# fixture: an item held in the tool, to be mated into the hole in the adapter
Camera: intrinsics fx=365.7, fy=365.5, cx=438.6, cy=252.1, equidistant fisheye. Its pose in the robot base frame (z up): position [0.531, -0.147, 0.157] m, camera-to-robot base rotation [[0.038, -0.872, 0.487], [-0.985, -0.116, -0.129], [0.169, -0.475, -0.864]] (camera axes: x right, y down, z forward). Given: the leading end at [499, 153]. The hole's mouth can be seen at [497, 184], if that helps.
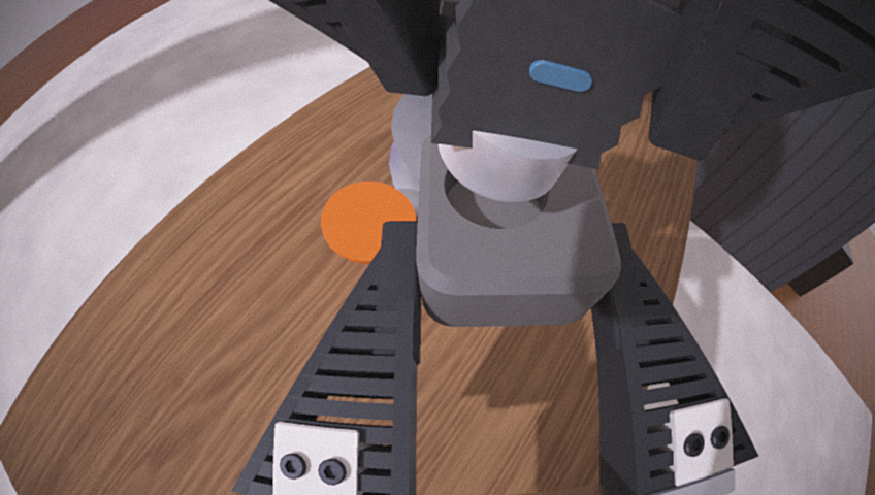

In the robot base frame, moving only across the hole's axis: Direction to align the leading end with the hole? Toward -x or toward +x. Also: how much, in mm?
4 mm +x

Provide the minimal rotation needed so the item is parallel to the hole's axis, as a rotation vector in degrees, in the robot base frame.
[-10, 3, -1]

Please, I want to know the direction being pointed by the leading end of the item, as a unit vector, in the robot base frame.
[0.05, -0.01, -1.00]

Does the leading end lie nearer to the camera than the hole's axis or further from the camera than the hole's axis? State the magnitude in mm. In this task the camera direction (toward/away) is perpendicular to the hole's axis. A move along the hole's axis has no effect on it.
4 mm nearer

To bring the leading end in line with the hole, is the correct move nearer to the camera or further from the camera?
Further

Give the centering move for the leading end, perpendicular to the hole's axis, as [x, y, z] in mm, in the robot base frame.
[3.6, -1.3, 0.2]
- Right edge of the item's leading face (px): [553, 171]
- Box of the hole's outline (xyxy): [444, 147, 548, 228]
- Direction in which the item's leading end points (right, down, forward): [-0.16, 0.43, 0.89]
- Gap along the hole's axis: 13 mm
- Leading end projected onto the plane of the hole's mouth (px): [491, 197]
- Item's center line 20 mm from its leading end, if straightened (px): [512, 60]
